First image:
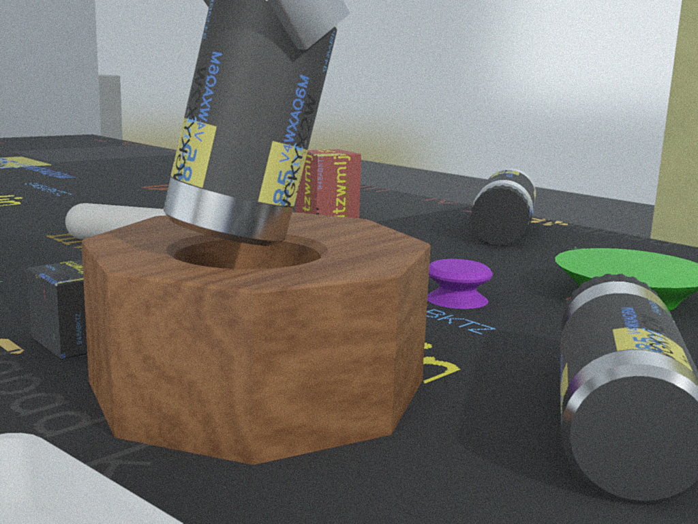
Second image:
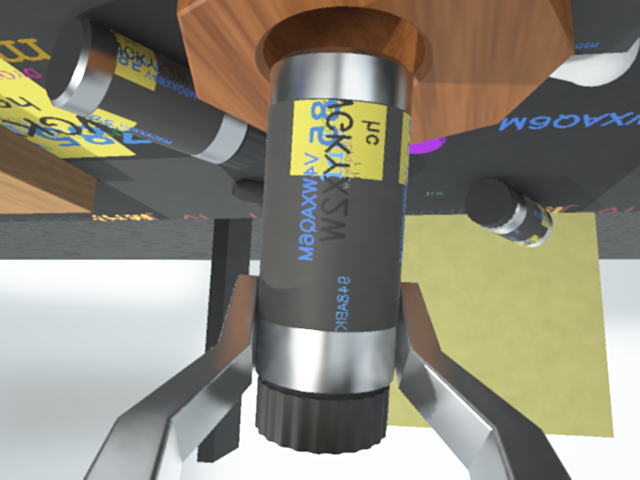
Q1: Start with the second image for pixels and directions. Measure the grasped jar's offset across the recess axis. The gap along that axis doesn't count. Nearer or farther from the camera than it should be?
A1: nearer
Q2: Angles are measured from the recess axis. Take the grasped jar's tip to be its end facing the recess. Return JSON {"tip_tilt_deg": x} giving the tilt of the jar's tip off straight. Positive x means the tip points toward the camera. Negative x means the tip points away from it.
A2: {"tip_tilt_deg": 13.8}
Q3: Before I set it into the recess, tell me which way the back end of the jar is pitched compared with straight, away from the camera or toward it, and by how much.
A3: Away from the camera by 13.8°
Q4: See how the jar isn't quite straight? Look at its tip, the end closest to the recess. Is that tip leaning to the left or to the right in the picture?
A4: Right
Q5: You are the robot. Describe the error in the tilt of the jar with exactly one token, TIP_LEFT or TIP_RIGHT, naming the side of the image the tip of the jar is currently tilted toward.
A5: TIP_RIGHT
